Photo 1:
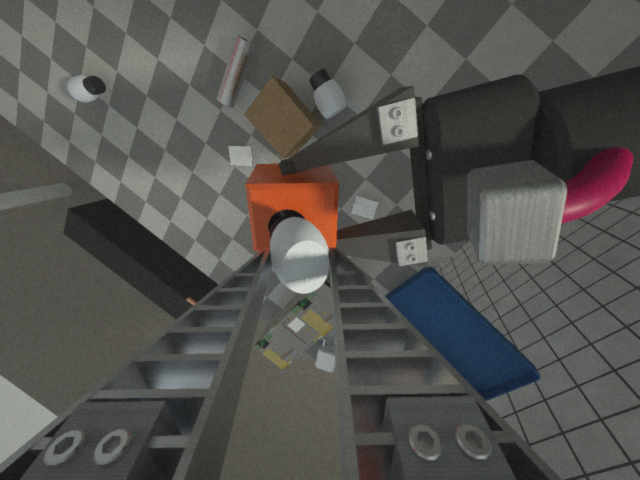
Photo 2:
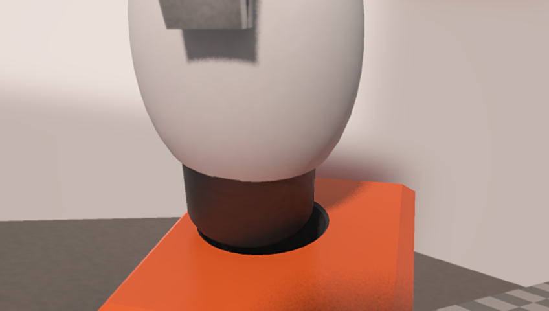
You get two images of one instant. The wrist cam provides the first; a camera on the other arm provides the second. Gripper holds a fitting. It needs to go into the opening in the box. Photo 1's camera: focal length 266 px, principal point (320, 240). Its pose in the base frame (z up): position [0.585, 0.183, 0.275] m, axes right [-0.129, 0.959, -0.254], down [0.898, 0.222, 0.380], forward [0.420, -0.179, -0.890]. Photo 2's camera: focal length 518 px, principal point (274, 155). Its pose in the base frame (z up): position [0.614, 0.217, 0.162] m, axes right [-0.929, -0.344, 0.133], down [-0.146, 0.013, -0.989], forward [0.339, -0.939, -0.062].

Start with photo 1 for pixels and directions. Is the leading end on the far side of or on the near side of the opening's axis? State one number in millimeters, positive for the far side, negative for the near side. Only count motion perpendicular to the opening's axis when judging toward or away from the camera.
+2.0
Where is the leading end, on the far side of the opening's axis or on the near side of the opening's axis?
far side
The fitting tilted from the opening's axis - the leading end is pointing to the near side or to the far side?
far side
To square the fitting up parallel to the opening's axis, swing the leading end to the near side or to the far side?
near side
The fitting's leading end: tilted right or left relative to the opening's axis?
left
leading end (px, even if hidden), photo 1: (288, 232)
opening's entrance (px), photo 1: (288, 227)
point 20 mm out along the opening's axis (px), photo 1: (287, 245)
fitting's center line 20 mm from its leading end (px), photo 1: (295, 247)
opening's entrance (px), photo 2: (263, 219)
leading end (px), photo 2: (250, 205)
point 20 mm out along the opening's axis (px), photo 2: (257, 101)
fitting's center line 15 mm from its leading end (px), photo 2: (248, 126)
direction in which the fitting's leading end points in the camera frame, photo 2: [0.00, 0.83, 0.56]
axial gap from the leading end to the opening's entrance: 2.3 mm
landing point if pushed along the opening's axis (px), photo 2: (251, 218)
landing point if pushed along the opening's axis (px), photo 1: (288, 230)
